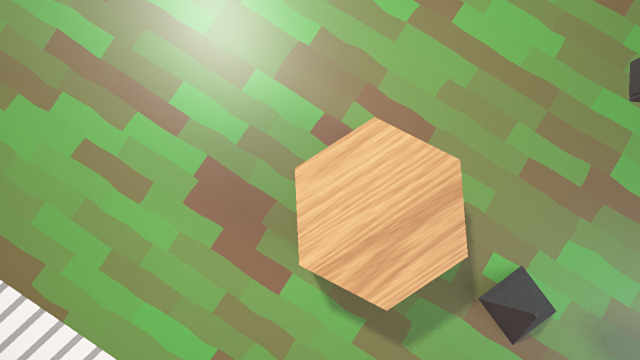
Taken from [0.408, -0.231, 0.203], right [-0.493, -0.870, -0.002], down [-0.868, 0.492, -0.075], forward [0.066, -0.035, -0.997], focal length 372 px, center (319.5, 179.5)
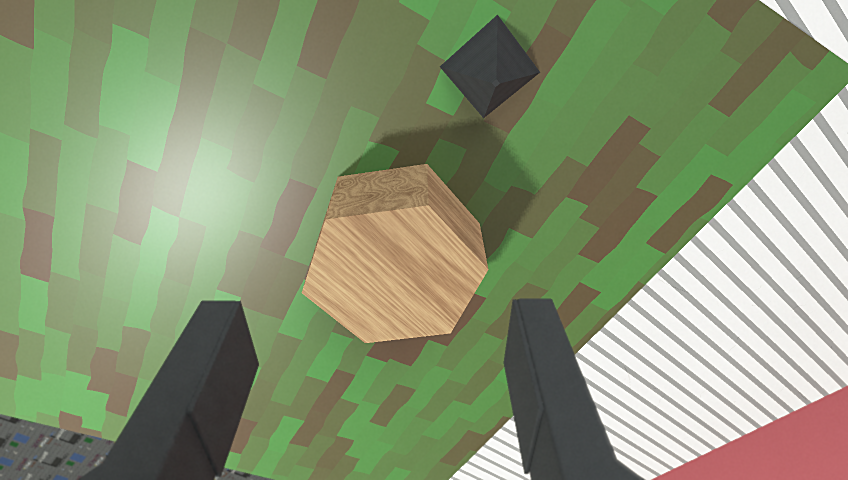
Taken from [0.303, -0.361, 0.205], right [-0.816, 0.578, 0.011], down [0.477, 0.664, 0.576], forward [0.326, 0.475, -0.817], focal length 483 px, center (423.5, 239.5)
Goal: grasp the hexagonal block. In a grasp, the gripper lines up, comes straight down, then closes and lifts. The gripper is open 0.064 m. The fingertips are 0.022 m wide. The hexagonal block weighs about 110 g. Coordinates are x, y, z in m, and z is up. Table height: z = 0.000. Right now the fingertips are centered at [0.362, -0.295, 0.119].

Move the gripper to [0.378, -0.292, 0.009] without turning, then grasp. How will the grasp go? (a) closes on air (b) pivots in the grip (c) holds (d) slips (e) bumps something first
e

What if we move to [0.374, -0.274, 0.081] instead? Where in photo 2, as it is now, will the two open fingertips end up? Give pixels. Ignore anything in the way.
[303, 299] and [489, 298]

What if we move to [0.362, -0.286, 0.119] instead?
[276, 353] and [524, 351]
